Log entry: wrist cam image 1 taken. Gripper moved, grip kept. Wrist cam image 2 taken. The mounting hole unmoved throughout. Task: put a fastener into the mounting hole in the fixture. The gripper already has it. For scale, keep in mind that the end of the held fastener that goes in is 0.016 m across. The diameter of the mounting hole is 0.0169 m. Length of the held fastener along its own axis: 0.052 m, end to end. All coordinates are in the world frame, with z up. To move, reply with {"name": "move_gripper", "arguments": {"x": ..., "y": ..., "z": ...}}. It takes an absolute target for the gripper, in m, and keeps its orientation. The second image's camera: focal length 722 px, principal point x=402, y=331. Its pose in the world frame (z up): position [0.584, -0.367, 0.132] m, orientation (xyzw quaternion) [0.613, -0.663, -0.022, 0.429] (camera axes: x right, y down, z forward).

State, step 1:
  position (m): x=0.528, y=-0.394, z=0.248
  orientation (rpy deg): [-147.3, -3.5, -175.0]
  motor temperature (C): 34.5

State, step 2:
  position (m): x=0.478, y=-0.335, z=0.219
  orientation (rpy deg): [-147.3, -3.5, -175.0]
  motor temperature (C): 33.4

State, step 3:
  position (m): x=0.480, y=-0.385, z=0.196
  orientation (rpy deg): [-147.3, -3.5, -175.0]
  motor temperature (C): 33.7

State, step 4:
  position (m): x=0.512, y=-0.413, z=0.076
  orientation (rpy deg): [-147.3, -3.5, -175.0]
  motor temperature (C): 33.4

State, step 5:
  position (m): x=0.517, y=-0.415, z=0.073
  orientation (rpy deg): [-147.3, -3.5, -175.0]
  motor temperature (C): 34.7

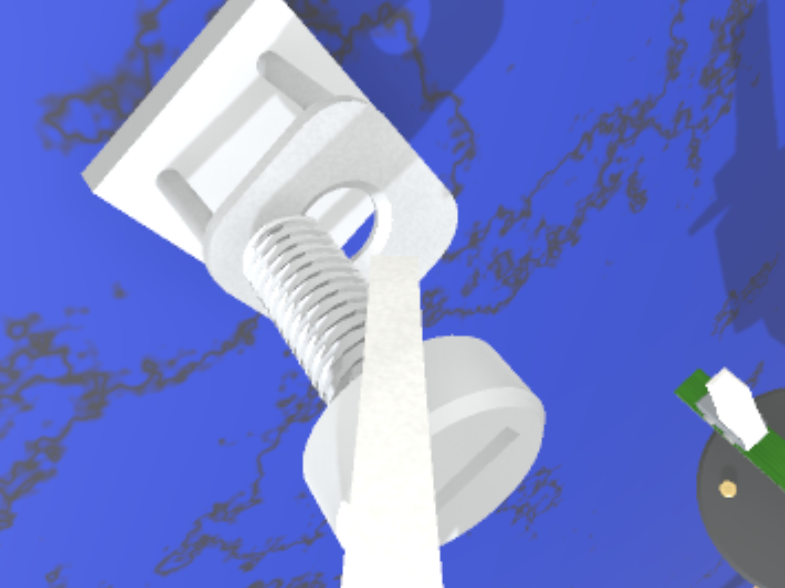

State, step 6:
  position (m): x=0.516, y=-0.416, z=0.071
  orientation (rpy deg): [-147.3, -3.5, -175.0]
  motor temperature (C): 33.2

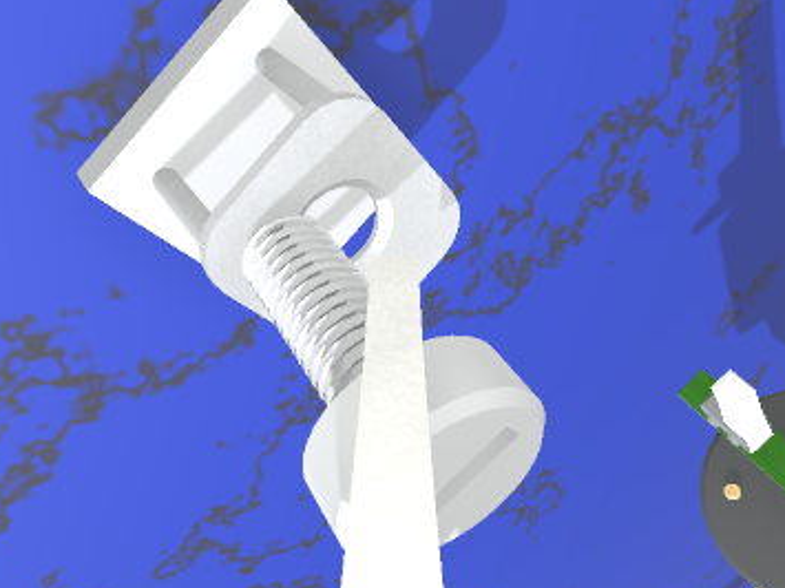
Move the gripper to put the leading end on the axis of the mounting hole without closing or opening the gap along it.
{"name": "move_gripper", "arguments": {"x": 0.516, "y": -0.428, "z": 0.071}}
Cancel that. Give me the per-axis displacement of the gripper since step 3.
x=0.036, y=-0.031, z=-0.125
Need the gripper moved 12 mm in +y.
{"name": "move_gripper", "arguments": {"x": 0.516, "y": -0.404, "z": 0.071}}
